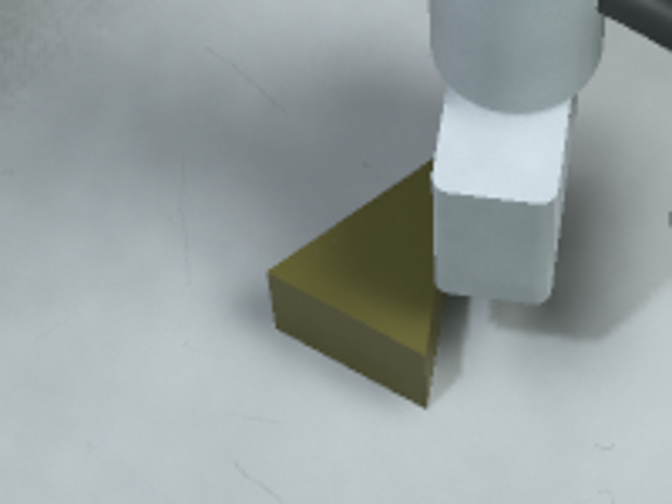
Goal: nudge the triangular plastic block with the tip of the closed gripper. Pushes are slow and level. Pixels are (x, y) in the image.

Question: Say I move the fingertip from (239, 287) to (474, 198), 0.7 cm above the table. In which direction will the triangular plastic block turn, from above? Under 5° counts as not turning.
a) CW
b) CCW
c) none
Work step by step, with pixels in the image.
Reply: In the image, it goes mostly right.
The center of mass is at (386, 283). Projected to the push's height, it's at (387, 301).
The push's line passes above the center of mass.
Pushing right, above the center of mass, turns it clockwise.
Answer: a
